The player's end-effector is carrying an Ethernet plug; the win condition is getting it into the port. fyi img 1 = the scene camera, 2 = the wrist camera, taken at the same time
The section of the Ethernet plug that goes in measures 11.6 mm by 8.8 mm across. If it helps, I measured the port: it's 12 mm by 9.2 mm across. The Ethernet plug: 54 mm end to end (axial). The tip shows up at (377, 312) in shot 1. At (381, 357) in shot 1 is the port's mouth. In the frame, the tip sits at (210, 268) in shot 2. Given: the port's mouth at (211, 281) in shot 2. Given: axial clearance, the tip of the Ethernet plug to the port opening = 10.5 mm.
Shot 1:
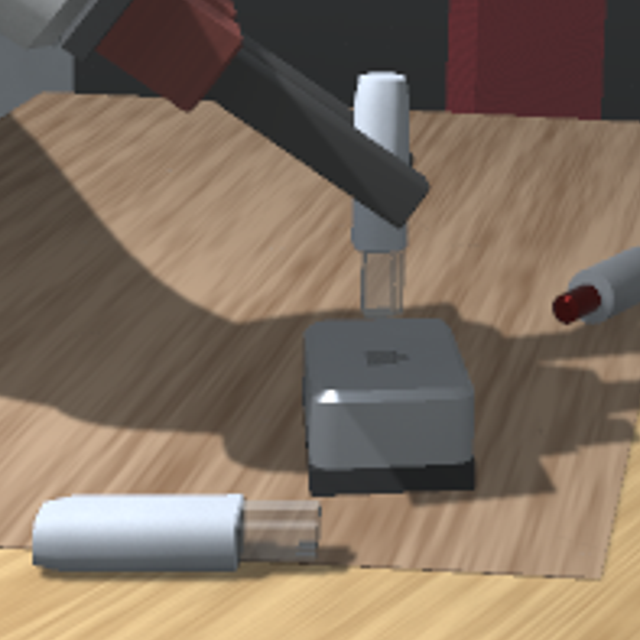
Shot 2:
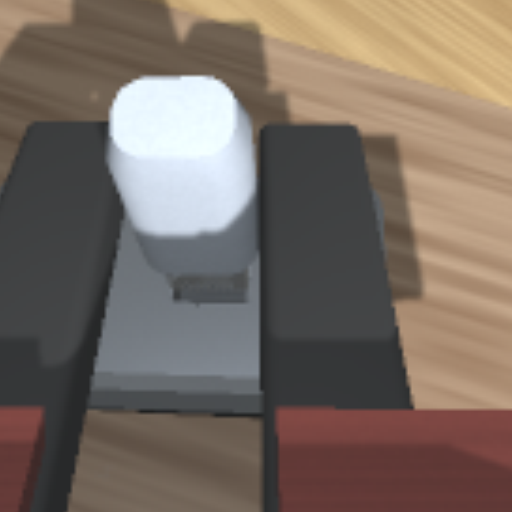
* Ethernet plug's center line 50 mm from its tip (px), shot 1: (382, 92)
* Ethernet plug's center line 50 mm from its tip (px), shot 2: (176, 129)
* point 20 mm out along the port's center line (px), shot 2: (205, 239)
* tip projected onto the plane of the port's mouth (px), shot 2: (212, 289)
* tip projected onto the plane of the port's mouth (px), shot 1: (376, 358)
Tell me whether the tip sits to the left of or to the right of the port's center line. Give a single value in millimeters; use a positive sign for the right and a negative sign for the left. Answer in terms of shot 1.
-1
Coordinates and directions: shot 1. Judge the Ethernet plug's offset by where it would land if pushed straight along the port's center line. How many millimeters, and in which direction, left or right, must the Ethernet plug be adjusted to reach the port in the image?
1 mm, right
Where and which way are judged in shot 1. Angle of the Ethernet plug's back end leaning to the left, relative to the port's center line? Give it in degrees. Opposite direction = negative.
0
